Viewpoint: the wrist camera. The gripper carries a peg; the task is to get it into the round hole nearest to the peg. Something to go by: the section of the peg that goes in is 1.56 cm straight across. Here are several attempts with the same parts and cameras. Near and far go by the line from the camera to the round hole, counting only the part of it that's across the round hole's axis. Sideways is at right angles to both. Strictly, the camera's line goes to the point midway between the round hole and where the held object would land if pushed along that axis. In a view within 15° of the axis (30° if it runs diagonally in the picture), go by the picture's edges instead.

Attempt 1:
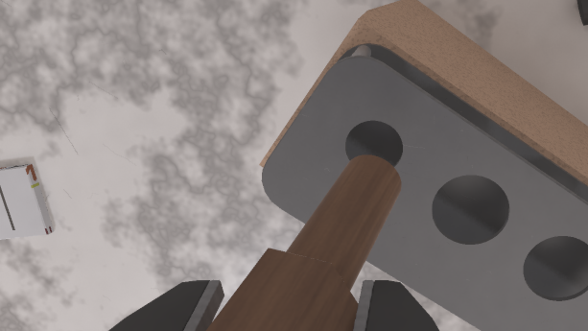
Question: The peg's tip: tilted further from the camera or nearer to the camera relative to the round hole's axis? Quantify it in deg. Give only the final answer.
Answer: Nearer, 13.8 degrees
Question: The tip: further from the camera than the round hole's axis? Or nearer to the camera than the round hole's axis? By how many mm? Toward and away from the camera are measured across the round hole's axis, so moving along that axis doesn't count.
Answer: Nearer, 4.4 mm
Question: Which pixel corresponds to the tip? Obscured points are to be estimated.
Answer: (375, 176)
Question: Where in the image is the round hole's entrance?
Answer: (374, 147)
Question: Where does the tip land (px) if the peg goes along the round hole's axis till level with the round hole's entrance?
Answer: (387, 138)
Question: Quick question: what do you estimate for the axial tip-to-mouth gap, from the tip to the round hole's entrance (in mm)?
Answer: 25.4 mm

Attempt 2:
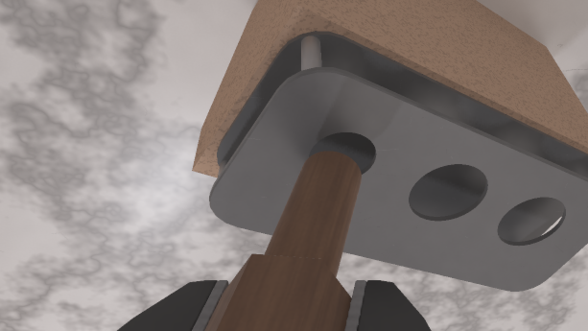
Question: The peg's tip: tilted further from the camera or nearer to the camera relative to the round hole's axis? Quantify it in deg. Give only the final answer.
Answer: Further, 8.5 degrees
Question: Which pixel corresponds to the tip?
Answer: (333, 171)
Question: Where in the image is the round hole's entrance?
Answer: (343, 157)
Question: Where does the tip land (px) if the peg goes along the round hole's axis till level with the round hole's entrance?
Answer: (332, 158)
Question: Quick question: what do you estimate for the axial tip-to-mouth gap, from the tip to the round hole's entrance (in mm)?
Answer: 4.9 mm

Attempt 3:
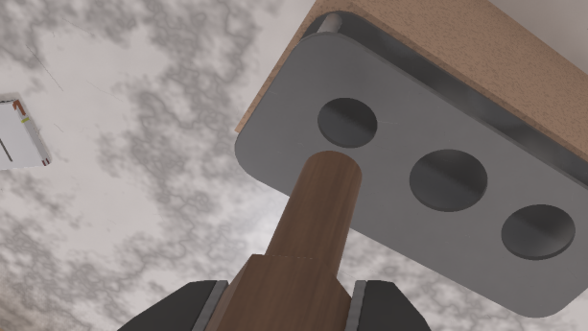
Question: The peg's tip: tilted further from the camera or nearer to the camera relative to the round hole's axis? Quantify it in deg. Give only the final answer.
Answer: Nearer, 0.1 degrees
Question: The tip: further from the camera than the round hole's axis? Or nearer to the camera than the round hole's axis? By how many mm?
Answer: Further, 0.4 mm
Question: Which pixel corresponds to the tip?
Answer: (333, 171)
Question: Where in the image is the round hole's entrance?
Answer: (347, 123)
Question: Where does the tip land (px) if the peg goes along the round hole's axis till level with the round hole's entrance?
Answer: (349, 125)
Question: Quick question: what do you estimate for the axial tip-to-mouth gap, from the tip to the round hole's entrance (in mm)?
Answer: 22.3 mm

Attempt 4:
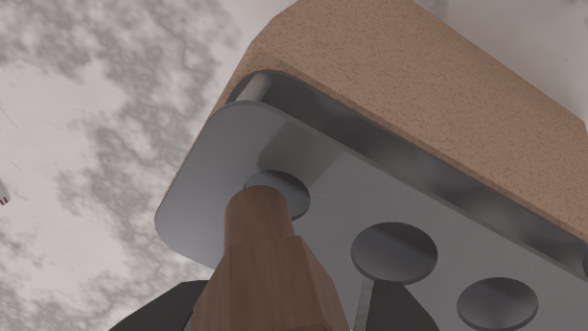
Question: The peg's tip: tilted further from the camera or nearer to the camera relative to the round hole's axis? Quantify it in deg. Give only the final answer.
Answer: Further, 25.5 degrees
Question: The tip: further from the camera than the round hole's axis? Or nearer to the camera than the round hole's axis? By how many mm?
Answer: Further, 3.1 mm
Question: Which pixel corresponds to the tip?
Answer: (256, 210)
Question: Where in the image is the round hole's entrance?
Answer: (276, 196)
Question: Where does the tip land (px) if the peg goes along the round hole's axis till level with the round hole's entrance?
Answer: (261, 200)
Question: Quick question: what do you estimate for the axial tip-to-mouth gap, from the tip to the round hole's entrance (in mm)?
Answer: 4.1 mm

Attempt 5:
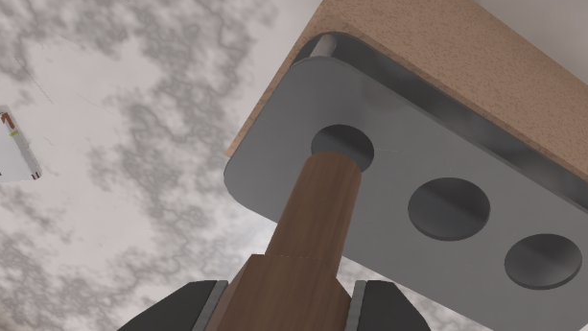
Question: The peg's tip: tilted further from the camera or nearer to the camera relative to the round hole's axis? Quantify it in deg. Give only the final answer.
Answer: 0.0 degrees
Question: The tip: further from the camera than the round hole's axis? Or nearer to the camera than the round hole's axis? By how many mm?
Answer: Nearer, 1.7 mm
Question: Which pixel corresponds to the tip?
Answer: (333, 171)
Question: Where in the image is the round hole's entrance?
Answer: (342, 151)
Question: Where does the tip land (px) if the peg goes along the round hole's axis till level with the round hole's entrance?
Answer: (342, 145)
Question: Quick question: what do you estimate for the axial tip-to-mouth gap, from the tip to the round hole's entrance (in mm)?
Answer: 11.8 mm

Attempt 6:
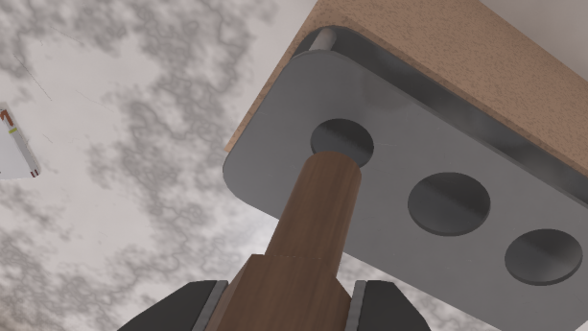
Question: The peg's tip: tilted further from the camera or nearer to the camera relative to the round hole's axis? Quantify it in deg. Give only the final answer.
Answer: 0.0 degrees
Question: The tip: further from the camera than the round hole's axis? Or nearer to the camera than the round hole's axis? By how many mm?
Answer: 0.0 mm
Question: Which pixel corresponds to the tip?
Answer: (333, 171)
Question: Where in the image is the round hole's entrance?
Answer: (342, 145)
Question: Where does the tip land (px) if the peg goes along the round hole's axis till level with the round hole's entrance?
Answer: (342, 145)
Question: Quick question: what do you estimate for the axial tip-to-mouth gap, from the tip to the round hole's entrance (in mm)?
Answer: 11.9 mm
